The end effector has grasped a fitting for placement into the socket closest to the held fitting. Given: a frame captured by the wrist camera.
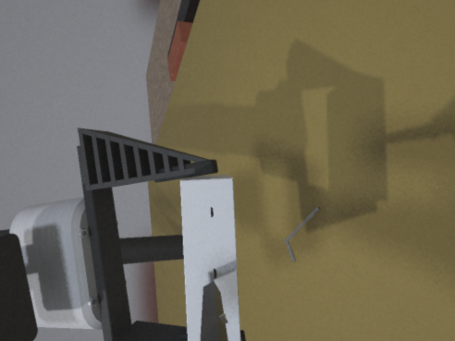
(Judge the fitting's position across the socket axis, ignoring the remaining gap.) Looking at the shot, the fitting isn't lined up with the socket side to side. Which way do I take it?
Right
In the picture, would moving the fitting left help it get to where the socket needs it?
No
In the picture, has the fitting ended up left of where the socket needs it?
Yes
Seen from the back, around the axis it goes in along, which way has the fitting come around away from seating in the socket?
Counterclockwise
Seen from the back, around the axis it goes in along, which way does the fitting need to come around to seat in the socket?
Clockwise
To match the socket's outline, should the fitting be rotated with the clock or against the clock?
with
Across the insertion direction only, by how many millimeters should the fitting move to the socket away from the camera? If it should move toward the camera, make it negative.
-1 mm
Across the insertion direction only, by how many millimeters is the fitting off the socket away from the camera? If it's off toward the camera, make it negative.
+1 mm
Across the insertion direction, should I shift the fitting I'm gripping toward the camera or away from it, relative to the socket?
I should shift it toward the camera.
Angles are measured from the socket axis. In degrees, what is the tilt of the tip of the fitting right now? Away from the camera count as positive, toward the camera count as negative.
-3°
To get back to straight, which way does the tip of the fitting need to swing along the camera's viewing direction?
Away from the camera
